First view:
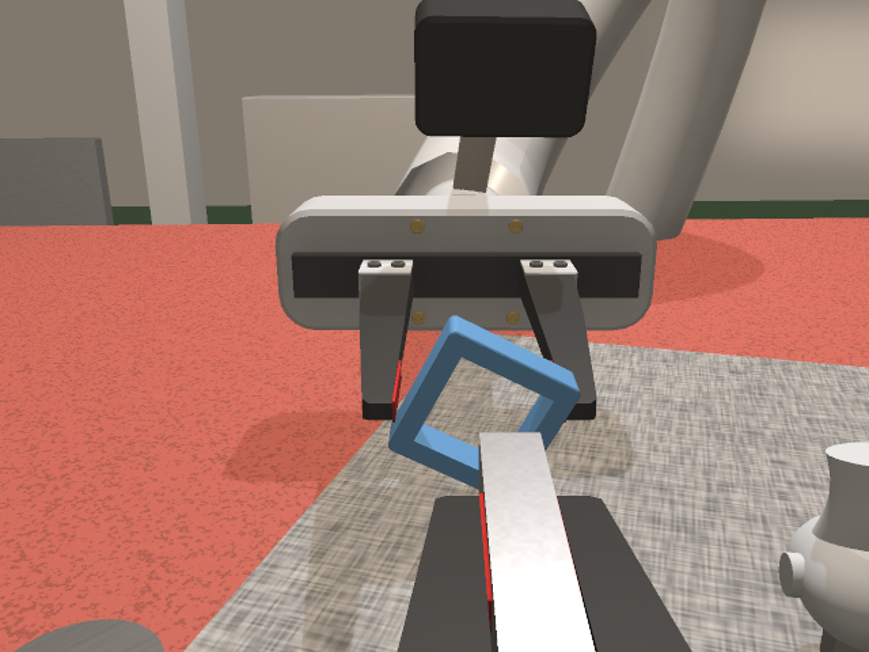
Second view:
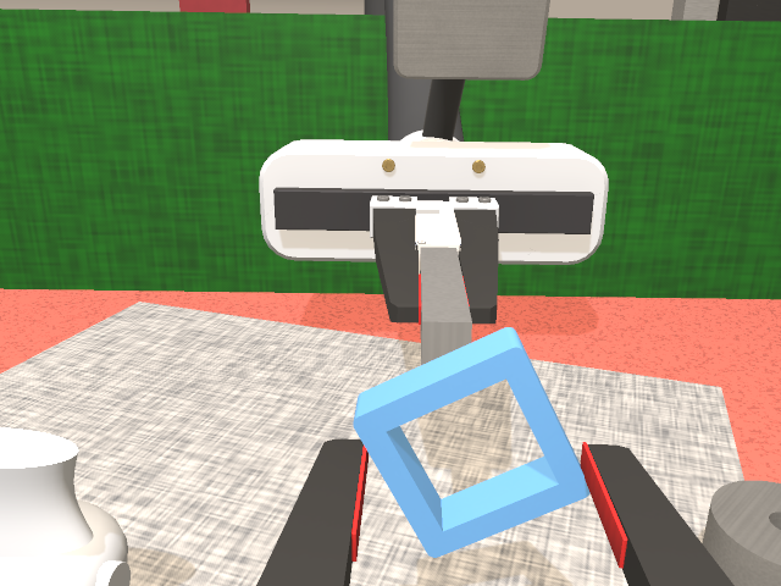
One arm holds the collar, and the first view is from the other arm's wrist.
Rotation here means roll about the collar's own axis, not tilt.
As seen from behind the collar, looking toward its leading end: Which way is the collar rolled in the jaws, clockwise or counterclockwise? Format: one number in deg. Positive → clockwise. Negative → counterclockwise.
-27.3
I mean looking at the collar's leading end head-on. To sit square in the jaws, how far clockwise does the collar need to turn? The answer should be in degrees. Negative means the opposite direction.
-27.3
